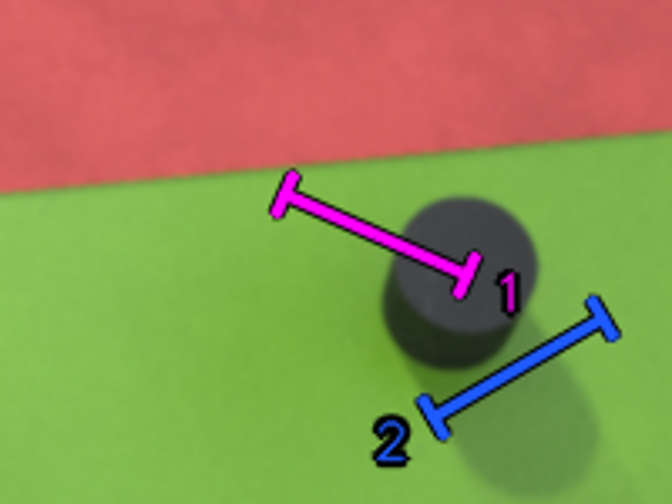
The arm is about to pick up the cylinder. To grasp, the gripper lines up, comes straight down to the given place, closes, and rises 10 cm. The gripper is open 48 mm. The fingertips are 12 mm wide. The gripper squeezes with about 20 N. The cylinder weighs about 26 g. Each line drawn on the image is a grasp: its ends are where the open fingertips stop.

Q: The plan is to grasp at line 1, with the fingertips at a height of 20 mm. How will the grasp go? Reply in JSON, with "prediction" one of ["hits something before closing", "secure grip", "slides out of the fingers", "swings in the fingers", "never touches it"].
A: {"prediction": "hits something before closing"}
